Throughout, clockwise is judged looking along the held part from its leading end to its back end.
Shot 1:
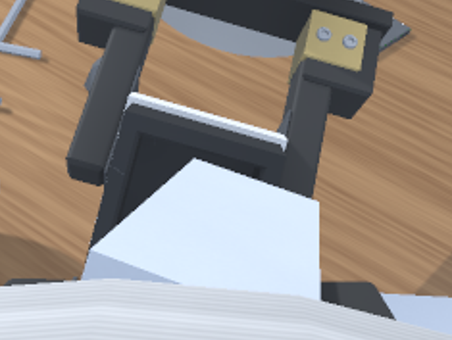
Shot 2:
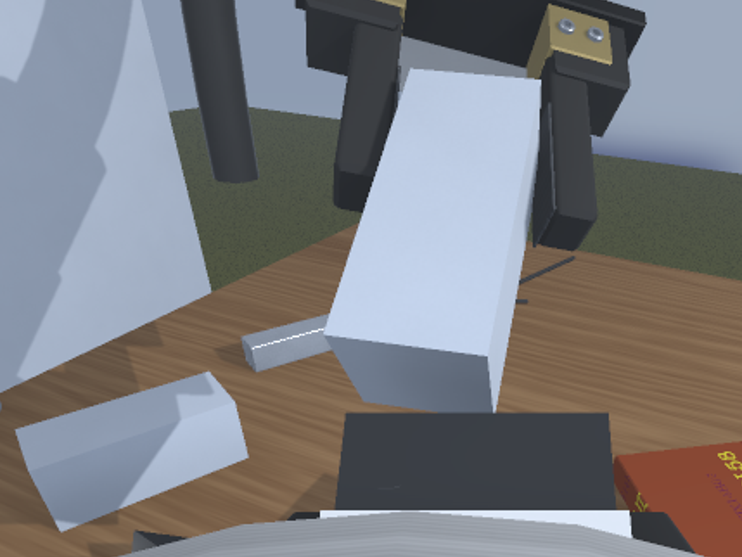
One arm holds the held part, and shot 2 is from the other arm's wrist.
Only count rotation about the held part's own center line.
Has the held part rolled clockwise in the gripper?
No
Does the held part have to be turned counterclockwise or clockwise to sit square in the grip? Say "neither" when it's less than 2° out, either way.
Clockwise
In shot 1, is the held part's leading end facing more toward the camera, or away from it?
Away
